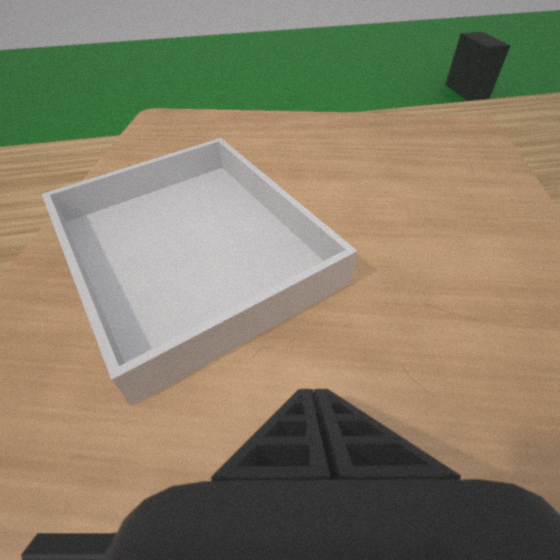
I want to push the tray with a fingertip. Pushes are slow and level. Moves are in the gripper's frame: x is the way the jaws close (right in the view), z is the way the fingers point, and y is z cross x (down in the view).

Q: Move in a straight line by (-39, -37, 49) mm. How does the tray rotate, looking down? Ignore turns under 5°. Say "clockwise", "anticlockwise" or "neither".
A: neither
